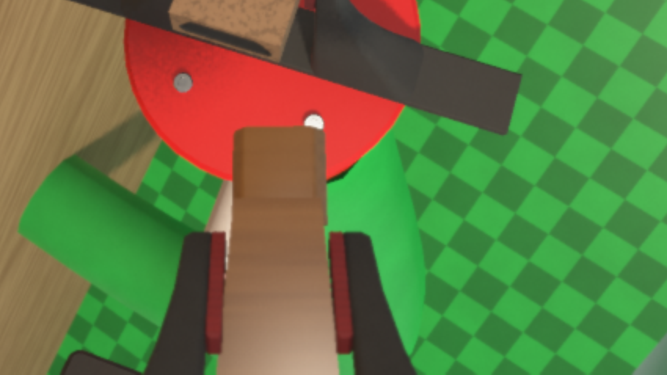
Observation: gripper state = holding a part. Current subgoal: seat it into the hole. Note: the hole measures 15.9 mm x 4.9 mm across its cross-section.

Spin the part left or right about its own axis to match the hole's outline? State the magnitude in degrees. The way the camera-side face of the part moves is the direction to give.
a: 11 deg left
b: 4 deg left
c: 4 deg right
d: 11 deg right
c
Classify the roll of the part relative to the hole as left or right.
left
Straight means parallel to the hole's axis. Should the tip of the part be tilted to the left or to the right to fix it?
The tip should be tilted to the right.
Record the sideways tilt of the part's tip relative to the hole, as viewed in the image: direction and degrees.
Left, 18°
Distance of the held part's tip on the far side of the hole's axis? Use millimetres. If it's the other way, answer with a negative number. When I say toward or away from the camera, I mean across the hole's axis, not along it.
-10
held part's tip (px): (278, 128)
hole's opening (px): (225, 37)
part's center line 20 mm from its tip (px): (279, 267)
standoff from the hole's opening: 14 mm
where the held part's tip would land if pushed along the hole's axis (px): (305, 44)
